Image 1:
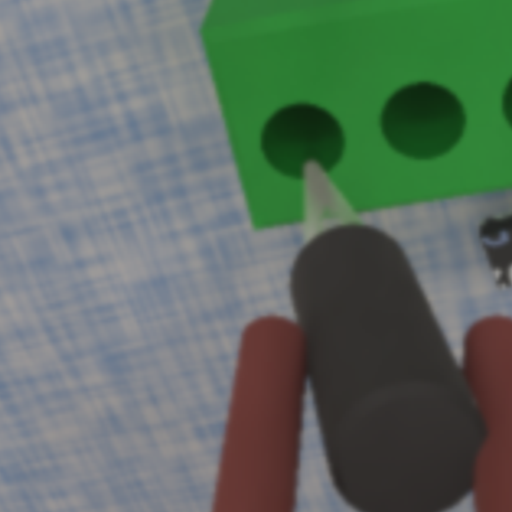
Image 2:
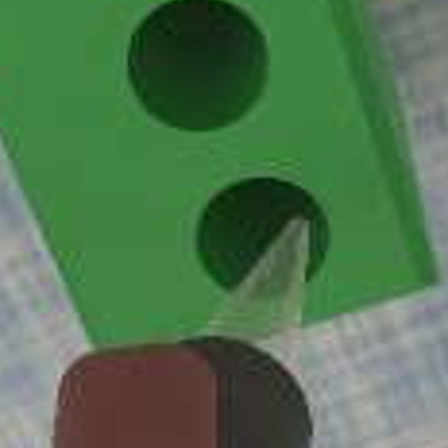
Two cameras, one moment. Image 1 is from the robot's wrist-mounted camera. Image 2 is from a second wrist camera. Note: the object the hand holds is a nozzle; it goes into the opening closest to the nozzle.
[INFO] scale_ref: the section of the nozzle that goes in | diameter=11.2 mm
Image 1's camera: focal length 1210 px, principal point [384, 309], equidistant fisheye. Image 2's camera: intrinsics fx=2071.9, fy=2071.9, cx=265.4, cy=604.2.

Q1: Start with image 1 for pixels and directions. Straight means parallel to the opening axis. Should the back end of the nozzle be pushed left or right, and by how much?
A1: Left, 7°
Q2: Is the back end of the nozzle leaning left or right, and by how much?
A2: Right, 7°
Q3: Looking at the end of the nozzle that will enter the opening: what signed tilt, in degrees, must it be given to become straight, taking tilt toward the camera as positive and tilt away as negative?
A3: 11°
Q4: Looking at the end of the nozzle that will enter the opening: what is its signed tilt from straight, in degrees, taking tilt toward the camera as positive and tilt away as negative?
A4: -11°
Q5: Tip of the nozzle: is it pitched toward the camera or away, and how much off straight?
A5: Away, 11°
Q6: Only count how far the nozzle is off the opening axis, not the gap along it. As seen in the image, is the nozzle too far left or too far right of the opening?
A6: Too far right
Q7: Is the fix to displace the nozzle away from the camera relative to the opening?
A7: No
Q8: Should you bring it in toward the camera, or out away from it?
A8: In toward the camera
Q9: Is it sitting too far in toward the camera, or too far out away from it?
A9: Too far out away from it
